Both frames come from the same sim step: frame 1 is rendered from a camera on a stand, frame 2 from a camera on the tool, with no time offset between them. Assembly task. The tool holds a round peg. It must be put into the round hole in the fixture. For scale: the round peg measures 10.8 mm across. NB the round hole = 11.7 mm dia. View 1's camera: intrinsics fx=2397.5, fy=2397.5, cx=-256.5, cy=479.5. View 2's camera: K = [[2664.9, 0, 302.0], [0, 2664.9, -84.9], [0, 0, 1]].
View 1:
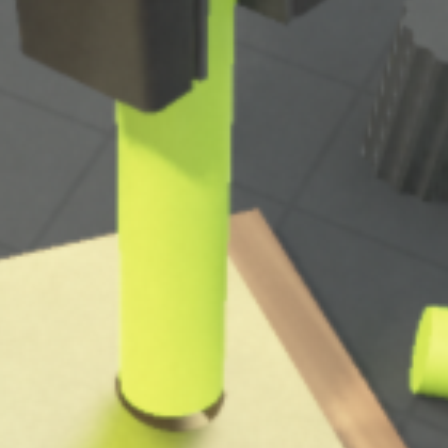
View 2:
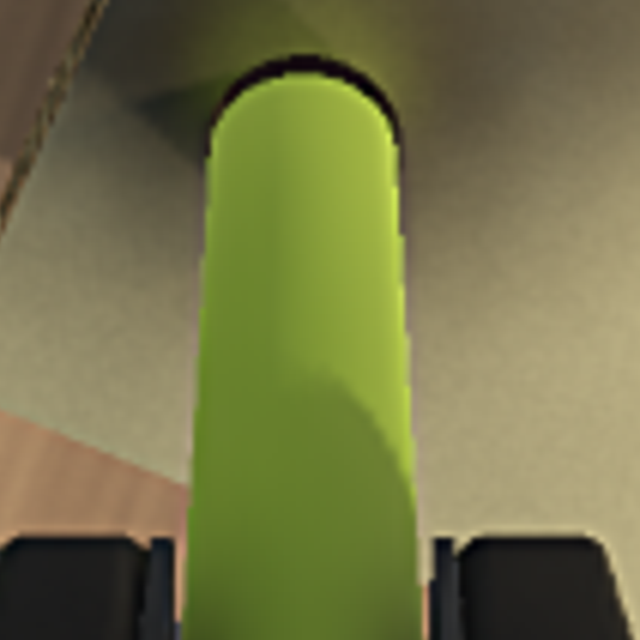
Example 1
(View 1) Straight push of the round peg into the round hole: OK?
Not yet. Swing the round peg's tail end 10° right and 6° to the near side, pivoting on its leading end. Then push it straight in.
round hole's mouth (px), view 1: (169, 389)
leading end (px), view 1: (172, 381)
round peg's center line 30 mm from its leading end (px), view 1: (173, 151)
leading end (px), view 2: (302, 155)
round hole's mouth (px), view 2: (304, 149)
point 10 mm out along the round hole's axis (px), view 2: (304, 208)
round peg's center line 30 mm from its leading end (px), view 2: (302, 475)
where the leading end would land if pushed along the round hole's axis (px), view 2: (302, 149)
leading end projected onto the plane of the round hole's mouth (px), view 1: (170, 388)
